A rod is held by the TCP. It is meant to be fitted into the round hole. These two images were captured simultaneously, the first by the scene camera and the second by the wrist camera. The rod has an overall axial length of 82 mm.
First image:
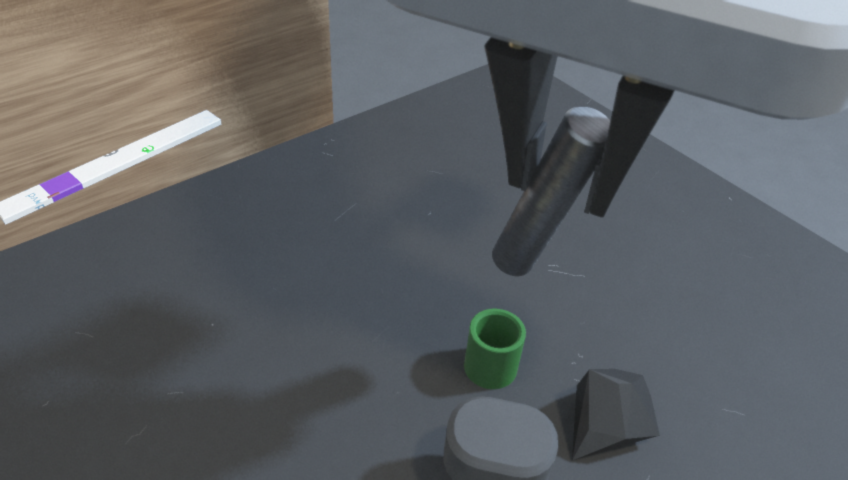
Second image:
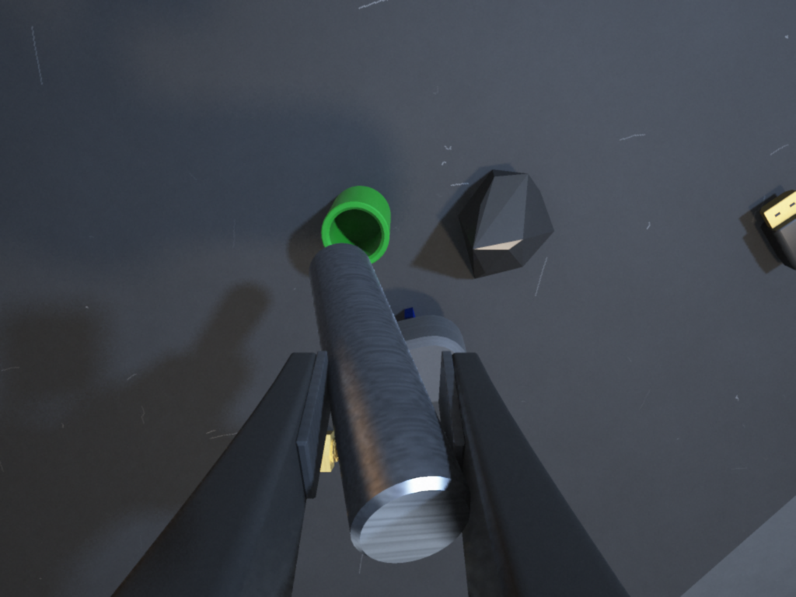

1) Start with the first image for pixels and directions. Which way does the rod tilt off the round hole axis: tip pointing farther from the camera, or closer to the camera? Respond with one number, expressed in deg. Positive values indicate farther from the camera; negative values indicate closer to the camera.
9
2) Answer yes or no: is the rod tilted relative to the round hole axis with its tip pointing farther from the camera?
yes
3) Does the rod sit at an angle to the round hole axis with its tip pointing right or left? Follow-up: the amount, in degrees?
12 deg left
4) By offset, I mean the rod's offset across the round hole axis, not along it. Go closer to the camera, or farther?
Closer.
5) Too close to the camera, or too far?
Too far.
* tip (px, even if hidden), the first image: (511, 259)
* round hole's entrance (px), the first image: (497, 329)
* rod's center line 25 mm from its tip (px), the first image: (532, 224)
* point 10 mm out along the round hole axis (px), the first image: (500, 315)
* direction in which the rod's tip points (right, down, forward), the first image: [-0.23, 0.57, 0.79]
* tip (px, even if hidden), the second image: (340, 270)
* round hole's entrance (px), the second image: (355, 235)
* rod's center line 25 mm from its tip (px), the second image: (353, 315)
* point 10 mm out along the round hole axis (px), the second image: (352, 244)
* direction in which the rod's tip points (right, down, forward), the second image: [-0.24, -0.49, 0.84]
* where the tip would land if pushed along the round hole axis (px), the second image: (353, 228)
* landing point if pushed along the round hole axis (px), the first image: (499, 324)
